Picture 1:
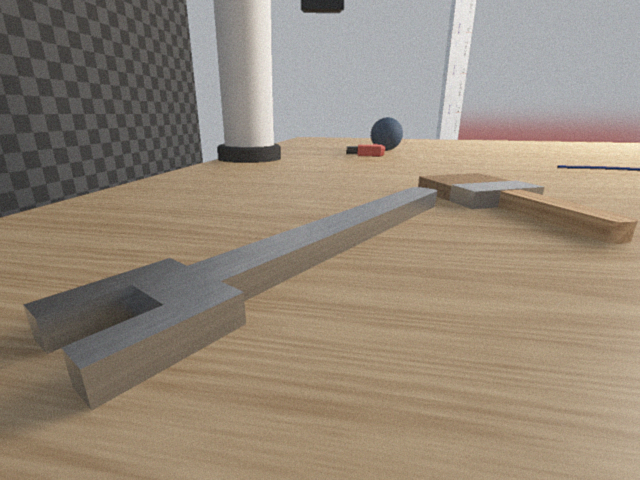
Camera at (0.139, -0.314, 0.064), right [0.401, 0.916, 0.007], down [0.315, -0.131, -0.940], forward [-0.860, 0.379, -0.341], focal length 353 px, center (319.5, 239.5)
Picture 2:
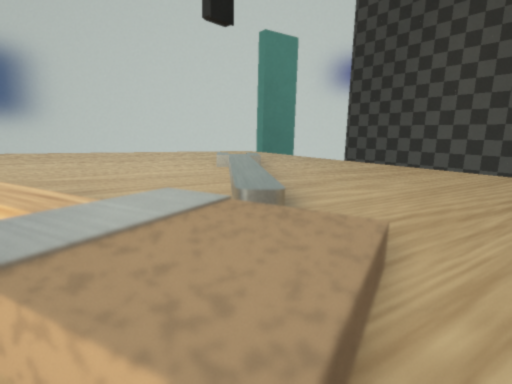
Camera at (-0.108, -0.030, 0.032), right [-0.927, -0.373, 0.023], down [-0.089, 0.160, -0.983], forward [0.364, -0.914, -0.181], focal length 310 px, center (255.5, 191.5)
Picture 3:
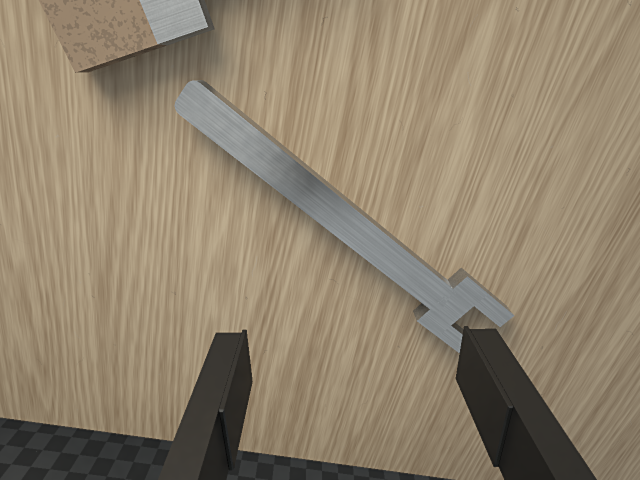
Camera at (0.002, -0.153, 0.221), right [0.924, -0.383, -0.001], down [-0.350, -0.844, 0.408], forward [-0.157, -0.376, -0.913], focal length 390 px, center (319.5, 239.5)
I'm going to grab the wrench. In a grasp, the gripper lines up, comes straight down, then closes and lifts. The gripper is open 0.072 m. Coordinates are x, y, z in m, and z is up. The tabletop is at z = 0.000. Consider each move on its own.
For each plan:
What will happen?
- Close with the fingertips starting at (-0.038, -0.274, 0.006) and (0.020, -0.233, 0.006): It's held firmly, and lifts cleanly.
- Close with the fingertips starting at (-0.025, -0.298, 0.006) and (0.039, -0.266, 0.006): It's held firmly, and lifts cleanly.
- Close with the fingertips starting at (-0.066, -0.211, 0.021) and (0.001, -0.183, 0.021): The fingers miss it, and close on air.
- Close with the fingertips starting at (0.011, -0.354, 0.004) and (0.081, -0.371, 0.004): A finger catches its edge, and pushes it aside.
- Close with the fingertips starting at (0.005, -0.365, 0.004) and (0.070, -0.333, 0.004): It swings in the fingers, since they grip too far from its center of mass.
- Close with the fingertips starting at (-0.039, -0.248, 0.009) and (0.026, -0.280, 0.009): A finger hits the wrench on the way in.
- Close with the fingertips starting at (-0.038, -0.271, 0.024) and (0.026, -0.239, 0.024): The fingers miss it, and close on air.
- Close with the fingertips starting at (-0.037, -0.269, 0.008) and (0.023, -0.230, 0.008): It's held firmly, and lifts cleanly.
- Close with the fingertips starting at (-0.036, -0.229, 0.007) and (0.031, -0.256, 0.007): A finger hits the wrench on the way in.
